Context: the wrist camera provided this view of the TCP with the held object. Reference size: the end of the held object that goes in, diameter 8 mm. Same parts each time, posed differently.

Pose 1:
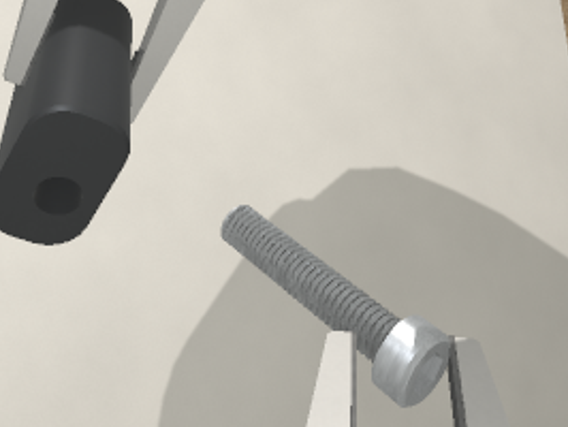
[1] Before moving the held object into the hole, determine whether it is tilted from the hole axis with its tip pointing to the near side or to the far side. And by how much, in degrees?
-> Far side, 3 deg

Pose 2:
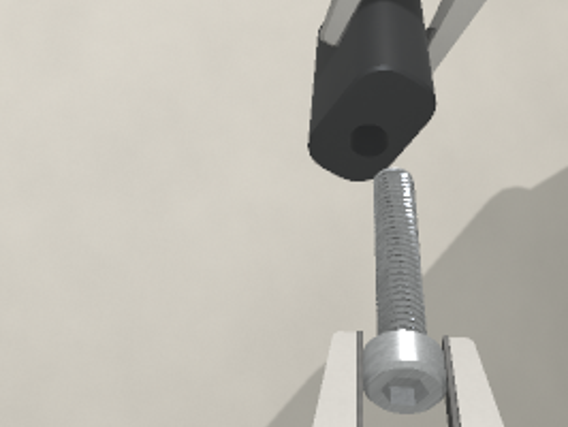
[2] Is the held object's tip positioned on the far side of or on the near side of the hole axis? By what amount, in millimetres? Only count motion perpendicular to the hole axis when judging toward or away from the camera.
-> Near side, 10 mm
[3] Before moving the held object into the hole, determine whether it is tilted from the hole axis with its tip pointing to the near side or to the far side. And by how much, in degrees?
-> Near side, 2 deg

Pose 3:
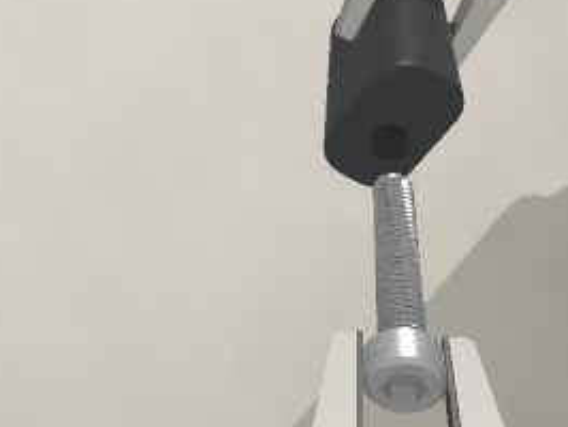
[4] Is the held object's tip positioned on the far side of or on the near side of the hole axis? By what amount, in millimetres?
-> 0 mm
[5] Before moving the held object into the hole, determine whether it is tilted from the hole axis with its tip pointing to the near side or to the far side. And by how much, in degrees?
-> 0 deg

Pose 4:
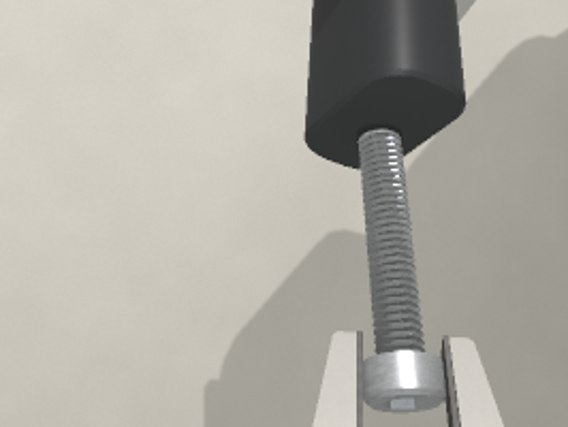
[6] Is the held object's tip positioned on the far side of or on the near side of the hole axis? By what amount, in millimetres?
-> Near side, 2 mm
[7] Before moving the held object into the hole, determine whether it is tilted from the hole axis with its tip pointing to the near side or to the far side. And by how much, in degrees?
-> Near side, 3 deg

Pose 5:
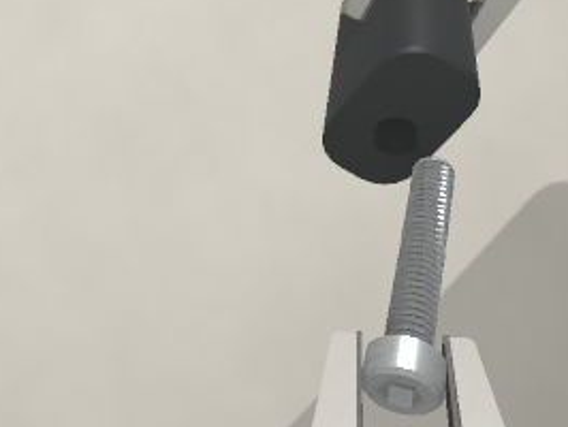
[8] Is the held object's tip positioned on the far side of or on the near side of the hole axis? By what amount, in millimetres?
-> Far side, 7 mm
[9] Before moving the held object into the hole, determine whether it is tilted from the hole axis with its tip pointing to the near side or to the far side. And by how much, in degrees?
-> Near side, 6 deg
